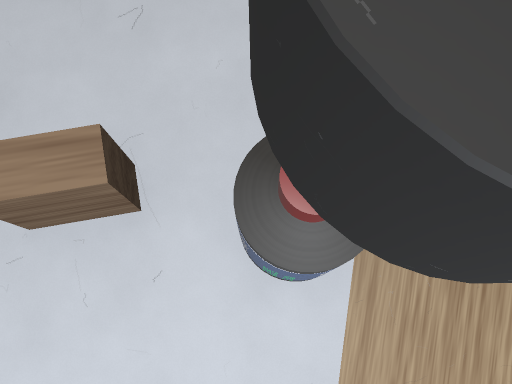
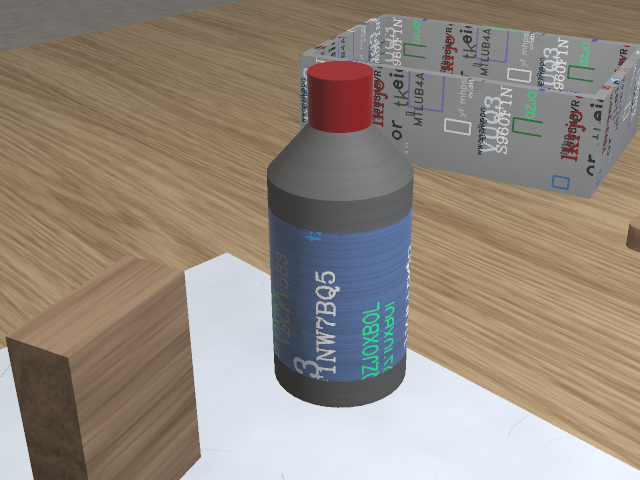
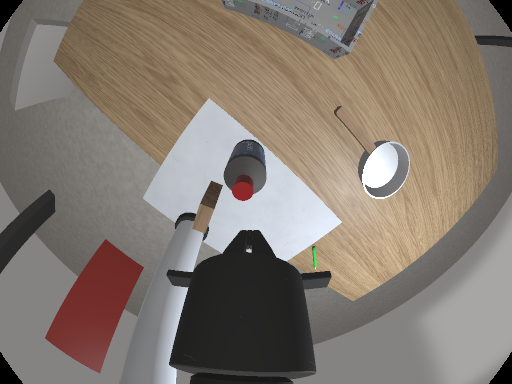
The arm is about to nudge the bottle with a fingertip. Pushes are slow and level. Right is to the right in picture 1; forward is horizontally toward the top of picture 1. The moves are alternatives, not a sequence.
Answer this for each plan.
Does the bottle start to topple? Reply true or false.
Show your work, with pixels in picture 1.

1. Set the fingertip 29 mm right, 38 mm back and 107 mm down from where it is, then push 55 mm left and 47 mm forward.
Center of mass: (301, 210)
Path: (422, 300) to (281, 182)
The push is 130 mm up, and the edge of the base is 33 mm past the center of mass.
Tipping takes table friction over about 0.3, and most tables have more.
Answer: true

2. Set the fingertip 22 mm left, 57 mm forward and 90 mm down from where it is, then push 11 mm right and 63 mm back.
Center of mass: (301, 210)
Path: (292, 53) to (322, 214)
The push is 147 mm up, and the edge of the base is 33 mm past the center of mass.
Tipping takes table friction over about 0.2, and most tables have more.
Answer: true
